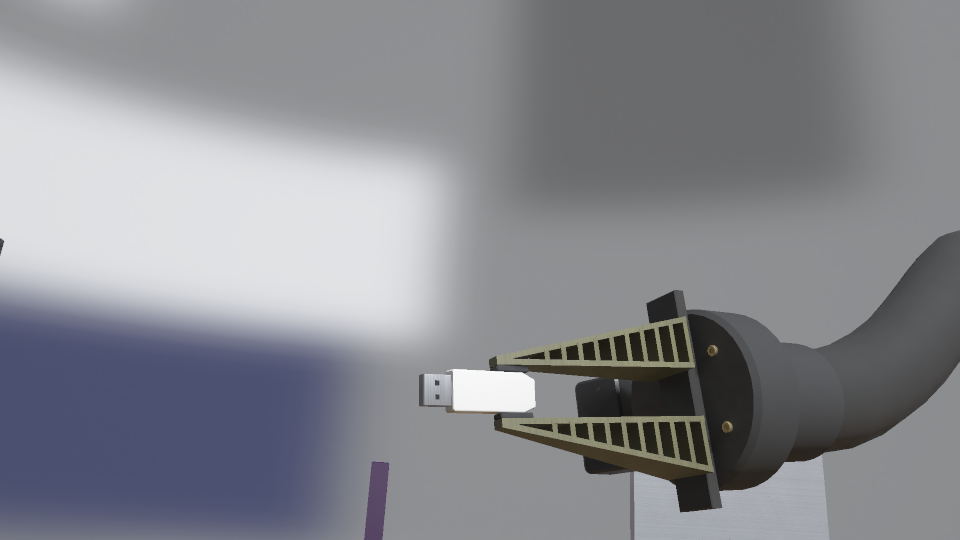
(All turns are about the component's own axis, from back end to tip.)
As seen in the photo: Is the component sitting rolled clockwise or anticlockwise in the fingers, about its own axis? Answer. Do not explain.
Clockwise
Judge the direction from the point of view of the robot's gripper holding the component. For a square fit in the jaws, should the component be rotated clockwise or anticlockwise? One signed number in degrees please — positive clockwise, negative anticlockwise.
6
